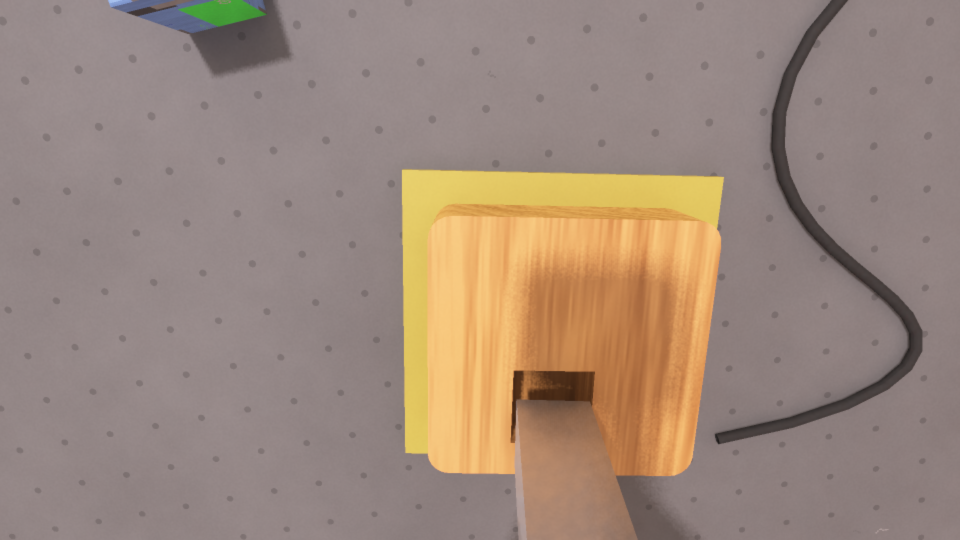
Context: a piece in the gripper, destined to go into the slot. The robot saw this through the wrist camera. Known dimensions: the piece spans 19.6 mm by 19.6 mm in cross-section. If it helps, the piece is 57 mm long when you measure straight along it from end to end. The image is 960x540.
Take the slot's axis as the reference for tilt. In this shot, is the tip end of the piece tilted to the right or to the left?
It's tilted to the right.
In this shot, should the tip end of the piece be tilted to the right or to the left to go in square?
It should be tilted to the left.
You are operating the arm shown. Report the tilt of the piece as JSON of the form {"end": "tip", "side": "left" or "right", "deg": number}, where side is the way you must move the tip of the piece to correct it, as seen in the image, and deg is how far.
{"end": "tip", "side": "left", "deg": 2.3}
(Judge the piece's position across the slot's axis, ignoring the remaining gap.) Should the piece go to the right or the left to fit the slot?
It should go to the right.
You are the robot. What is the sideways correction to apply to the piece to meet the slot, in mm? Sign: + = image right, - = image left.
+1.9 mm
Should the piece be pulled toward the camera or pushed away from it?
pulled
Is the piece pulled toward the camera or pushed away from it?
pushed
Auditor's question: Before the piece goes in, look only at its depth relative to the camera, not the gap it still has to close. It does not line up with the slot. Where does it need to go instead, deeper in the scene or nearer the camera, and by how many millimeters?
Nearer the camera, 5.0 mm
